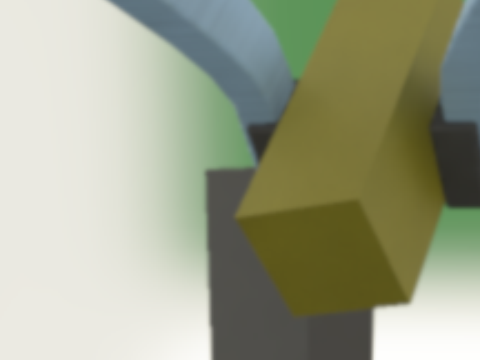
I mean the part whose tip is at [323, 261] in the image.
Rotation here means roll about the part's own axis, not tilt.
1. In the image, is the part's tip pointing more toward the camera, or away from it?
toward
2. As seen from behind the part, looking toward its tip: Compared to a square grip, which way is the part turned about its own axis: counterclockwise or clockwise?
clockwise
